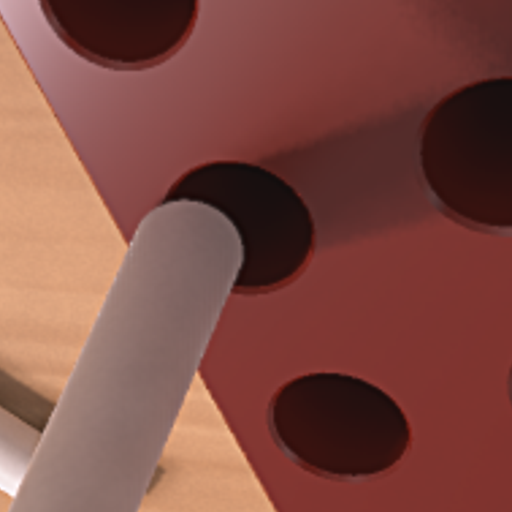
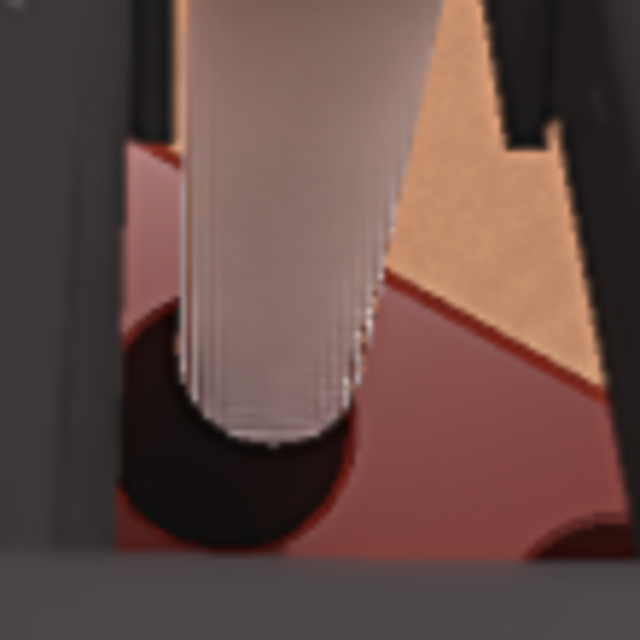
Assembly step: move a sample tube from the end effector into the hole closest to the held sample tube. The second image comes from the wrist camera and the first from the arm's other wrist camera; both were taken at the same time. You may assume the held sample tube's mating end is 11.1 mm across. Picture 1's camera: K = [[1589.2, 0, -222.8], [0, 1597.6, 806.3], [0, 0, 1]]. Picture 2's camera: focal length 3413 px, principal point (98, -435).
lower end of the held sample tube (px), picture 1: (191, 240)
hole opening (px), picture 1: (236, 230)
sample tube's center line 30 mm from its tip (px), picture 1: (93, 463)
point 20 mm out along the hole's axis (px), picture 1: (159, 367)
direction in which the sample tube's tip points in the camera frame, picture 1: [0.41, -0.83, 0.37]
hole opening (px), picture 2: (225, 421)
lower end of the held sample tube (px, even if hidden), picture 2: (270, 354)
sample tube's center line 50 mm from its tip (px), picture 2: (301, 94)
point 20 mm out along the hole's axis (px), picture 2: (264, 340)
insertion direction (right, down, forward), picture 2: [-0.07, 0.45, 0.89]
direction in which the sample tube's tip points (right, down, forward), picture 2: [0.02, 0.45, 0.89]
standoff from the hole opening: 0.6 mm
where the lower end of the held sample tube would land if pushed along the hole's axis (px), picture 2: (269, 356)
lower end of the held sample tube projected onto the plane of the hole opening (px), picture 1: (193, 236)
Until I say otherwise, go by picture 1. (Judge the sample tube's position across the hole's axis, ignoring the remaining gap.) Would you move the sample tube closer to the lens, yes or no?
Yes
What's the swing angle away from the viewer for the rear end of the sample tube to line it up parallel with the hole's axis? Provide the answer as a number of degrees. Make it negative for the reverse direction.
-1
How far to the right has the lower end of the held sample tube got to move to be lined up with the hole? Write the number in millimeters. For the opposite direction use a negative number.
3.4
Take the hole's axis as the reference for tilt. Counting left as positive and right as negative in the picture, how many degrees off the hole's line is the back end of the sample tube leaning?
-5°
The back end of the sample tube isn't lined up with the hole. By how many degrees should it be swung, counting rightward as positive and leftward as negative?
-5°
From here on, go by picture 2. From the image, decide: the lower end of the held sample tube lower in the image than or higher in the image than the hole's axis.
higher
